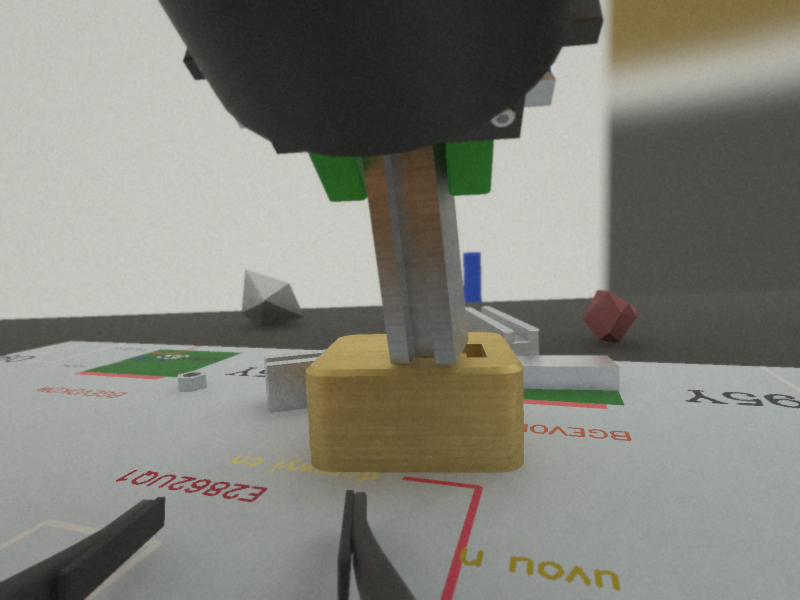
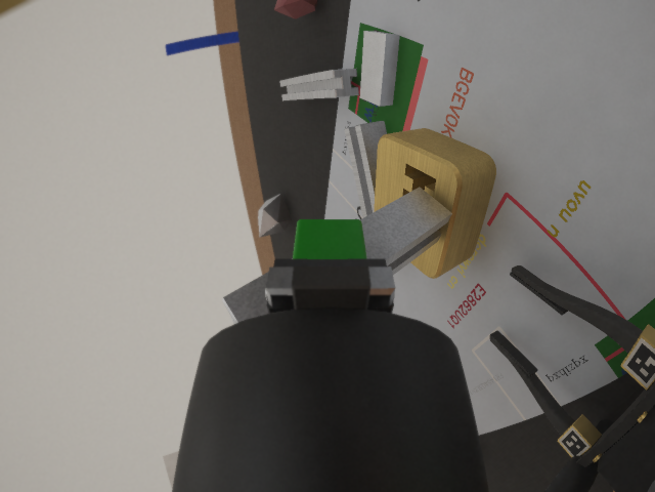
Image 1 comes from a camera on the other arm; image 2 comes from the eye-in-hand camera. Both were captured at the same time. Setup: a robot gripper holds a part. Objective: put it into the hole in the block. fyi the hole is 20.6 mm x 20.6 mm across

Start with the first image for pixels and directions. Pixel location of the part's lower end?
(431,353)
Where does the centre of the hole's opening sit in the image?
(453,350)
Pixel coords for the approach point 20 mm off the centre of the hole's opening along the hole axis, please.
(452,292)
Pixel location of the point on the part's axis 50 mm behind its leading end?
(412,193)
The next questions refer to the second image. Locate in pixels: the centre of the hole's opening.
(418,189)
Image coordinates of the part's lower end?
(430,214)
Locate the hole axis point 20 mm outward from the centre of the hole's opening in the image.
(387,199)
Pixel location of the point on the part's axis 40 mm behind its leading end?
(370,253)
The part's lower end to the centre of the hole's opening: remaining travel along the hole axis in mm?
2 mm
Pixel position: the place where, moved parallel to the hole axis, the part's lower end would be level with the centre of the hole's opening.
(432,213)
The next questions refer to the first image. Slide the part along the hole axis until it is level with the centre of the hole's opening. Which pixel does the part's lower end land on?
(431,359)
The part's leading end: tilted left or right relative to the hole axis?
Right
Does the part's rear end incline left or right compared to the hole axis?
Left
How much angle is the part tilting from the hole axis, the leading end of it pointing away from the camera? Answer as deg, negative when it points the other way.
6.6
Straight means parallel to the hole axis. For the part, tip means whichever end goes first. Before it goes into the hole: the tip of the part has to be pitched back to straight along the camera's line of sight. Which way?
Toward the lens
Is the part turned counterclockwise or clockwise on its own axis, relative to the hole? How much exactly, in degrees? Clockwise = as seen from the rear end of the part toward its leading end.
Clockwise, 14.5 deg
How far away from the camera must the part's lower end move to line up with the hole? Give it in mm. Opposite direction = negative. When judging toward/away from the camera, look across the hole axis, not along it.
12
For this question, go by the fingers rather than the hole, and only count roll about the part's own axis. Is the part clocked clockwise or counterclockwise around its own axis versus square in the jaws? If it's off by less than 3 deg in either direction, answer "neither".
Clockwise
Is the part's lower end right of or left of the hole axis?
Left
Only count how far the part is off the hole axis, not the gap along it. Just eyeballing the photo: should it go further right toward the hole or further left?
It should go further right.
